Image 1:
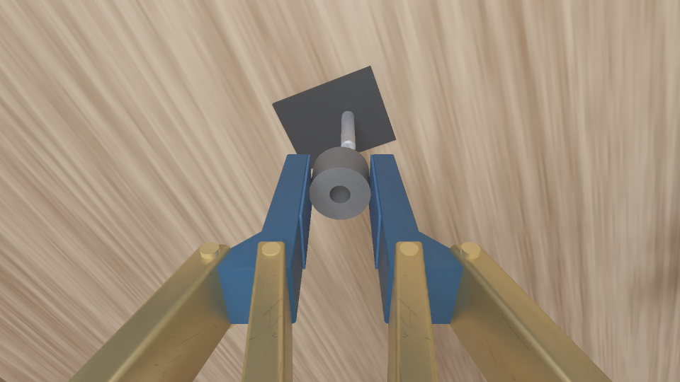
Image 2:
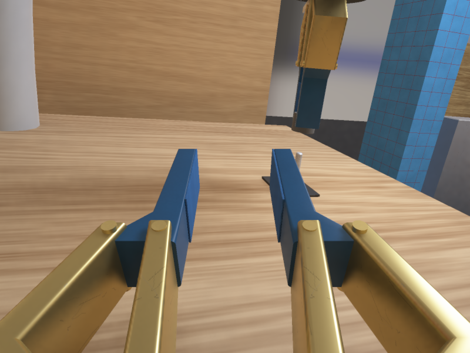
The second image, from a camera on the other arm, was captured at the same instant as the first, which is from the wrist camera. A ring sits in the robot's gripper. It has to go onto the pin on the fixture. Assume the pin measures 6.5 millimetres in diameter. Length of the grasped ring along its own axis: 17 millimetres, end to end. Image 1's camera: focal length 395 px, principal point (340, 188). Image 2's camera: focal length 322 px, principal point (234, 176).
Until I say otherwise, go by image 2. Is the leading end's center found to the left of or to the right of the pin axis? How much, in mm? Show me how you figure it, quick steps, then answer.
Leading end at (302, 131), pin at (299, 152)
Gap along the axis ≈ 20.8 mm
Pushed straight on, it lands at (299, 151)
Its miss has a component of 0.5 px to the left
Scale that way ≈ 1.02 px/mm
Offset = 0.5 / 1.02 = 0.5 mm
=> 0.5 mm left

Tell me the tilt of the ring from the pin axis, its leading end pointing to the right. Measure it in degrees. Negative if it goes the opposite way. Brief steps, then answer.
Leading end at (302, 131)
10 mm back along its center line: (304, 121)
If it were straight, that would be at (304, 121)
The difference has a component of 0.2 px to the right
At about 1.05 px/mm, that's 0.2 / 1.05 = 0.2 mm
Its rear end leans asin(0.2 / 10) = 1° that way, so its leading end points to the left
=> -1

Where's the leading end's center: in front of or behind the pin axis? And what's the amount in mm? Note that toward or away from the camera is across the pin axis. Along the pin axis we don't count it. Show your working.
Image 2: leading end at (302, 131), pin at (299, 152)
Image 1: leading end at (341, 171), pin at (348, 148)
Let g be the gap along the axis, d the offset away from image 2's camera, and s the offset to the right in image 2
s ≈ -0.5 mm
In image 2 it looks 20.9 mm out along the axis: 0.97 g + 0.24 d = 20.9
In image 1 it looks -3.0 mm across the axis (right is positive): -0.99 d + 0.16 s = -3.0
Solving: g = 20.8 mm, d = 2.9 mm
=> 2.9 mm behind
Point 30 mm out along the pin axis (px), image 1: (348, 183)
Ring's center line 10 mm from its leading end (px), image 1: (340, 184)
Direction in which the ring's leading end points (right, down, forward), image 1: [0.02, -0.51, 0.86]
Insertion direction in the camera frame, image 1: [0.01, -0.53, 0.85]
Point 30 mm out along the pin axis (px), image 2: (304, 122)
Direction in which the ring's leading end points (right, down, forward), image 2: [-0.12, 0.94, 0.32]
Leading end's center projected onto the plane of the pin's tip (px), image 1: (341, 148)

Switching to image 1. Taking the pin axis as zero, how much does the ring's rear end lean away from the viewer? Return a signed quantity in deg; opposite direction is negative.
-1
